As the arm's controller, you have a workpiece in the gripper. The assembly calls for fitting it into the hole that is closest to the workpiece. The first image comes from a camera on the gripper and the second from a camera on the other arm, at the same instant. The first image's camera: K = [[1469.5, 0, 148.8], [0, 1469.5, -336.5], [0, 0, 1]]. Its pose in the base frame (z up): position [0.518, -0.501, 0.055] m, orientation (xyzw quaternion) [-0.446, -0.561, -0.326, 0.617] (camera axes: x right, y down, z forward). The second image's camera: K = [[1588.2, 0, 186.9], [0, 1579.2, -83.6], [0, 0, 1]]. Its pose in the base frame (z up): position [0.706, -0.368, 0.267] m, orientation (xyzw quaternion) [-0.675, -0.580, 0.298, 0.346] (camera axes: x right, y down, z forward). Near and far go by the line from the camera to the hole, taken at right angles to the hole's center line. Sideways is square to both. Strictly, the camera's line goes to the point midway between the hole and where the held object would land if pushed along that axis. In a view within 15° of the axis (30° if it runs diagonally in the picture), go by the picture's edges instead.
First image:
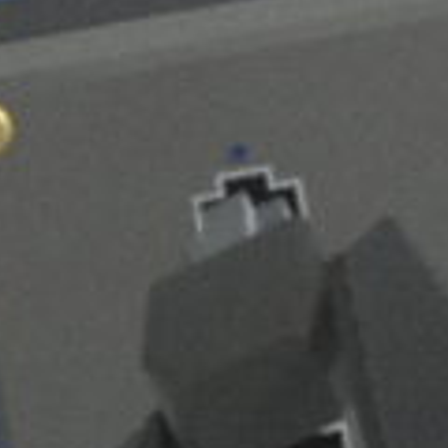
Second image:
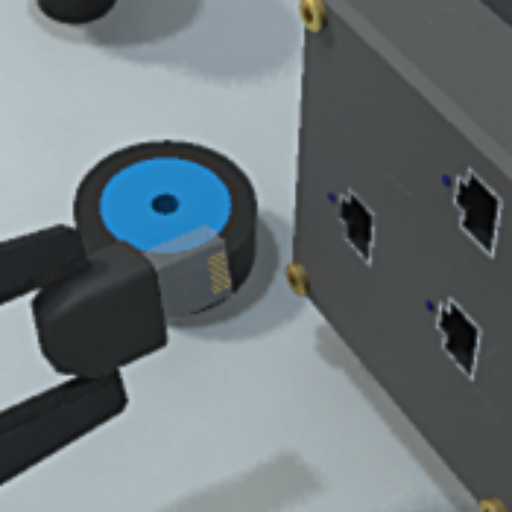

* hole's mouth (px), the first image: (252, 222)
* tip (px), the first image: (246, 247)
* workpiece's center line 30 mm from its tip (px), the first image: (257, 376)
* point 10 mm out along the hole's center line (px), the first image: (255, 252)
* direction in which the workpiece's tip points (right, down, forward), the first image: [0.03, 0.03, 1.00]
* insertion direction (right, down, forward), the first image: [0.03, 0.03, 1.00]
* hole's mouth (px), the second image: (359, 226)
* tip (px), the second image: (220, 259)
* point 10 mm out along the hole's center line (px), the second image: (314, 247)
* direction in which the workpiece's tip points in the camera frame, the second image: [0.86, -0.29, 0.41]
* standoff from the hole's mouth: 26 mm
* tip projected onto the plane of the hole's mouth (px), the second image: (339, 206)
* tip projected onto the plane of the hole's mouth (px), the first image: (239, 170)

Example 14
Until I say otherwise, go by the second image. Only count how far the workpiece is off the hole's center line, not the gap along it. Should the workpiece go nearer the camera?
Yes

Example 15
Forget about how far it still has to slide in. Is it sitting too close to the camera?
No

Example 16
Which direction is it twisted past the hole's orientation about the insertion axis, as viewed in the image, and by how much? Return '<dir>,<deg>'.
counterclockwise,16

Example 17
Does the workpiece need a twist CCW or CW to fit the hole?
It needs a 16° twist CW.

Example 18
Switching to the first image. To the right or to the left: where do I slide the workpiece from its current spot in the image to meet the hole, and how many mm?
To the right, 1 mm

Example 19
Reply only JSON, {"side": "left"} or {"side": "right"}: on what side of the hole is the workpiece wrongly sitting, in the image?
{"side": "left"}
